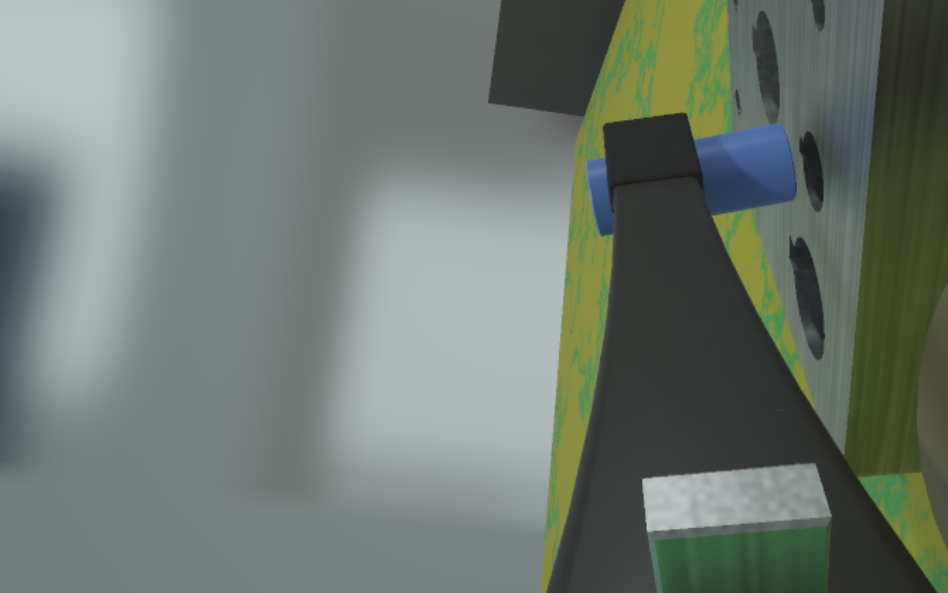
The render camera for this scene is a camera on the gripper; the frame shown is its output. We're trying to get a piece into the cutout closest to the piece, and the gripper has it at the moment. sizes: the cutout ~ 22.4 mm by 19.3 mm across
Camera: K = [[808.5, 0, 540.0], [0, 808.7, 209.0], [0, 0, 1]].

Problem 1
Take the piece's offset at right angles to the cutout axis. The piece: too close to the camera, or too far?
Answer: Too far
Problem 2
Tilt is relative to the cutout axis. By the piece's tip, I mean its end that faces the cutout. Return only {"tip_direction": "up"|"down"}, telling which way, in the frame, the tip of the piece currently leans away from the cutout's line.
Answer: {"tip_direction": "up"}
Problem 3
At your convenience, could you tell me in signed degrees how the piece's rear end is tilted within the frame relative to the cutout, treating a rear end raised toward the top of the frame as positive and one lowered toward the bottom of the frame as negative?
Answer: -3°
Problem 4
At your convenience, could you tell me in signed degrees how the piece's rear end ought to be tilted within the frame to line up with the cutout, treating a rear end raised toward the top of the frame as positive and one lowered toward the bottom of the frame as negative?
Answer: +3°
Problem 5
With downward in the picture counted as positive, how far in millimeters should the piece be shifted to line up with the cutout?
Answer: +3.2 mm
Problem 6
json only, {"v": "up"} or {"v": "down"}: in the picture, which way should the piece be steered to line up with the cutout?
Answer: {"v": "down"}
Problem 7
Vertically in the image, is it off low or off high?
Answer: High
